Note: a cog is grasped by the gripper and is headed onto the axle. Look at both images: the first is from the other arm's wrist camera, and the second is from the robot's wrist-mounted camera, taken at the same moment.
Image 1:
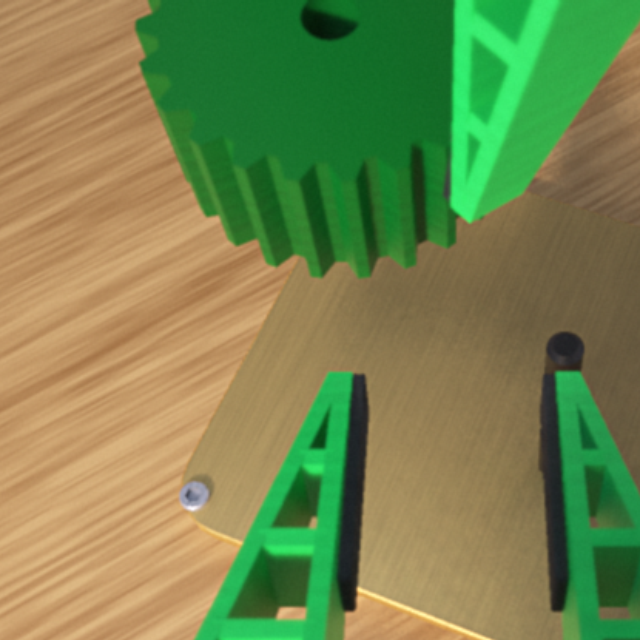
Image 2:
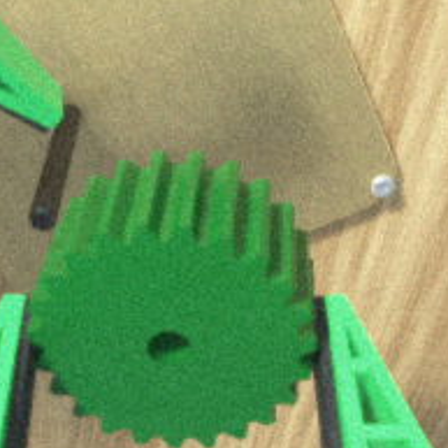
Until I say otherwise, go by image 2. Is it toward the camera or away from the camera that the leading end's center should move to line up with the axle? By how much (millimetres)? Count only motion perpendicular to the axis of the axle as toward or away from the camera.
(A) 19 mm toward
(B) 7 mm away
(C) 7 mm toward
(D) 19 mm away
D
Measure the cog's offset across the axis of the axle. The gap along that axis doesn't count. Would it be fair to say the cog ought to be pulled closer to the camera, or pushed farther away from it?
pushed
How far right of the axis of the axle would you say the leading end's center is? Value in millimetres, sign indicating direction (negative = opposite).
+28
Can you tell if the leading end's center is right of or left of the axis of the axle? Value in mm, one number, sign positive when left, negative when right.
-28
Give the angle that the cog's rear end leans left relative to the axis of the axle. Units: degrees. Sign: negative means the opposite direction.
+4
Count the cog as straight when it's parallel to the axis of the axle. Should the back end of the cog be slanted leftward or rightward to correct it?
It should be slanted rightward.
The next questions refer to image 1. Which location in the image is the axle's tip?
(565, 345)
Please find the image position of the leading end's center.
(348, 131)
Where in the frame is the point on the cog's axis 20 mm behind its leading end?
(332, 30)
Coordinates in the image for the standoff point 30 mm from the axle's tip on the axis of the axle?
(577, 241)
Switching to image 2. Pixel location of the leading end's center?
(182, 267)
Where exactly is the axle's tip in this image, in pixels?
(41, 221)
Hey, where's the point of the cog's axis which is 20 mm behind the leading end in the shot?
(170, 339)
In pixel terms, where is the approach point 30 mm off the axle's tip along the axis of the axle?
(19, 306)
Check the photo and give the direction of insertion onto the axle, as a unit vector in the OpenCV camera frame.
[0.02, -0.64, 0.77]
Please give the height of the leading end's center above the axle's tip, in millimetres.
36 mm
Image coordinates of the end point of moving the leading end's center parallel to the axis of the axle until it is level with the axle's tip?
(186, 167)
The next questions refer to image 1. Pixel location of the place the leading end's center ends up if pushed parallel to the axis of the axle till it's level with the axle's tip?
(376, 270)
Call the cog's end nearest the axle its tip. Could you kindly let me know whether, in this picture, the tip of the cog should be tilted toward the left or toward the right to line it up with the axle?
The tip should be tilted toward the right.
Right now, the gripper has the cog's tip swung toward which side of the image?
Left
